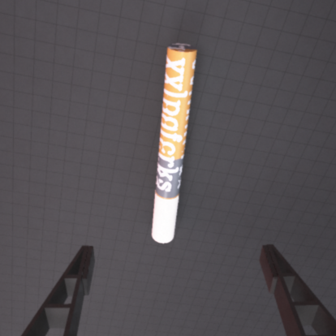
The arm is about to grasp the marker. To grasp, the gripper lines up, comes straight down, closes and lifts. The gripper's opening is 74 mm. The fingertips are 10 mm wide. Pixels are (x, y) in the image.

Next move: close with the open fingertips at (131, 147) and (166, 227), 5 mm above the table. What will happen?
A finger hits the marker on the way in.
